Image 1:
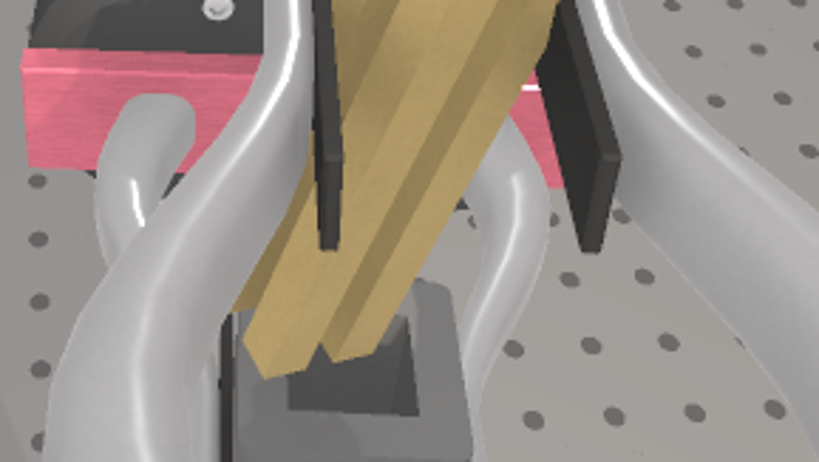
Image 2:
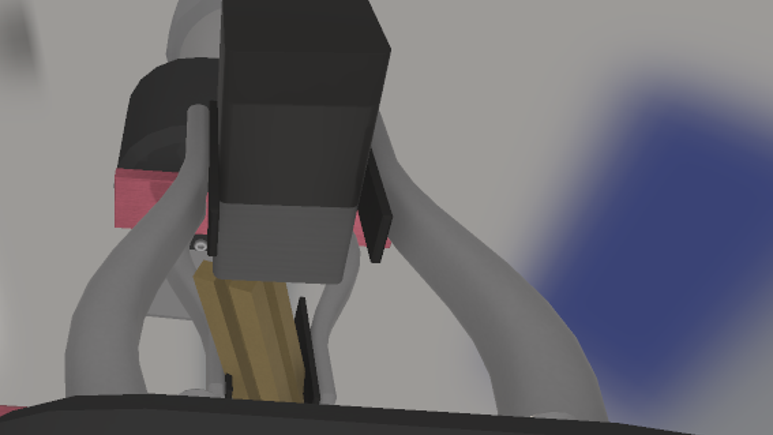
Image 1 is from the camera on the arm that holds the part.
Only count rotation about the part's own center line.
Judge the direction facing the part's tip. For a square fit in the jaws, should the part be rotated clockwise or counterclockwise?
counterclockwise
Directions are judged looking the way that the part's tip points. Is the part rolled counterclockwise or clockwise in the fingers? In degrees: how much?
28° counterclockwise
